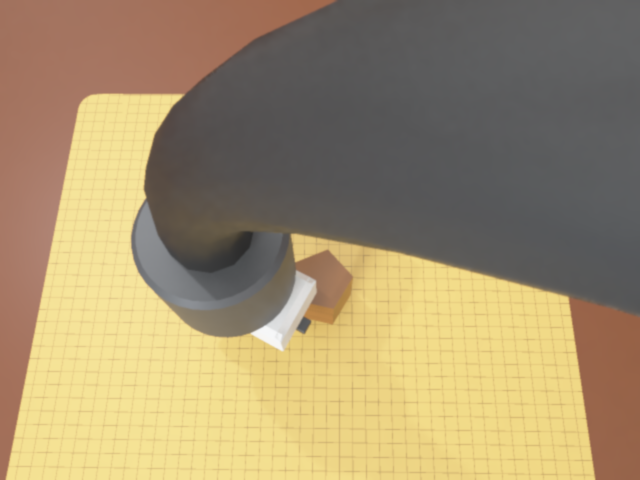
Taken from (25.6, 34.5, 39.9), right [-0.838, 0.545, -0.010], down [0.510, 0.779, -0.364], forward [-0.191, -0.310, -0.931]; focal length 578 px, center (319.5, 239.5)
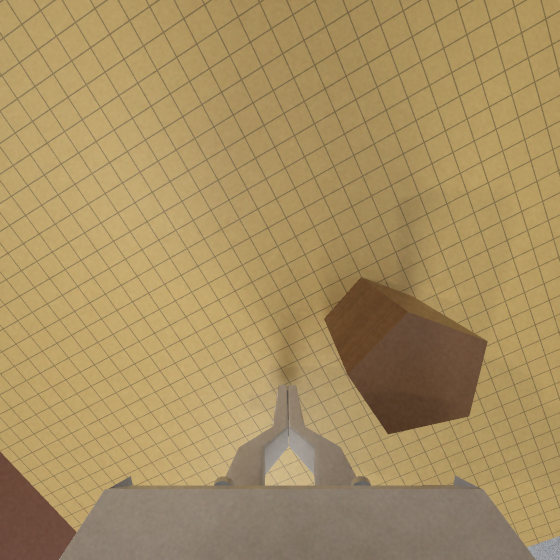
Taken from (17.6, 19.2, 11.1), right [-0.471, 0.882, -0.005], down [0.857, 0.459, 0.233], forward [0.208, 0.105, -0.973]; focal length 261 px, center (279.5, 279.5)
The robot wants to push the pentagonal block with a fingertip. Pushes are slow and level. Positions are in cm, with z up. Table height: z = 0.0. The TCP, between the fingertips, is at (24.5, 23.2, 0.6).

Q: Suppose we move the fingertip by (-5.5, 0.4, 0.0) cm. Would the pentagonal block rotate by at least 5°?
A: Yes.
